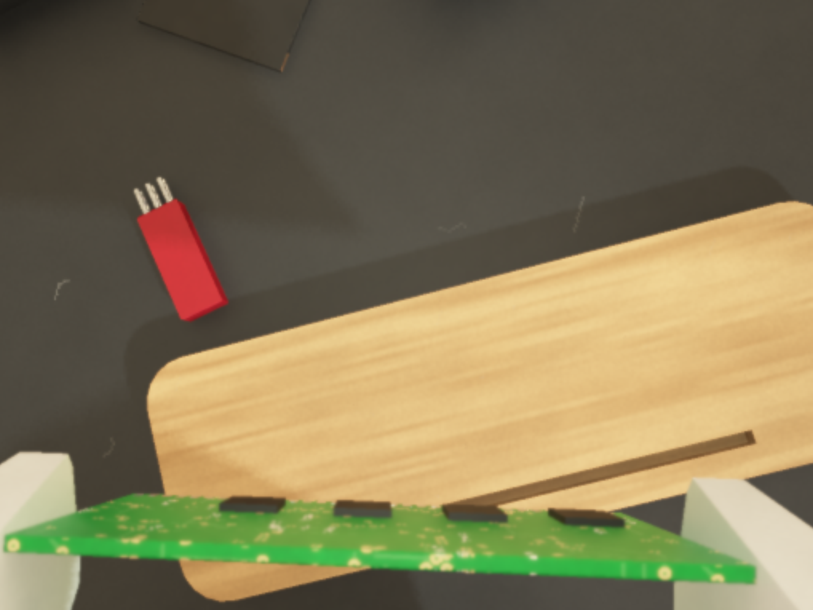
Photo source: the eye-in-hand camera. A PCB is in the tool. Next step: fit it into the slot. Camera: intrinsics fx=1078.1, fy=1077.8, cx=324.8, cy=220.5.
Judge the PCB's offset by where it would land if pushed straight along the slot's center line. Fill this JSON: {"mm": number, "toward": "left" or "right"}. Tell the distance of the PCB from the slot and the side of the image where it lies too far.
{"mm": 28.7, "toward": "left"}
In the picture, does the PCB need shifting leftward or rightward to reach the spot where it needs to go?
It needs shifting rightward.
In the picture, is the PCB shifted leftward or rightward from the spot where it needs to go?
It's shifted leftward.
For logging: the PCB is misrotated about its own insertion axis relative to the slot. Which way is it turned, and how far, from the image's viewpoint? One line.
clockwise 16 degrees
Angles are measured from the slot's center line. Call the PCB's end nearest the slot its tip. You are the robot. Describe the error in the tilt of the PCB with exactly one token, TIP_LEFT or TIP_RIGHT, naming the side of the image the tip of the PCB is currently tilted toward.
TIP_LEFT
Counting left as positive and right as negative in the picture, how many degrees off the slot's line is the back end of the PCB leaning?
-5°
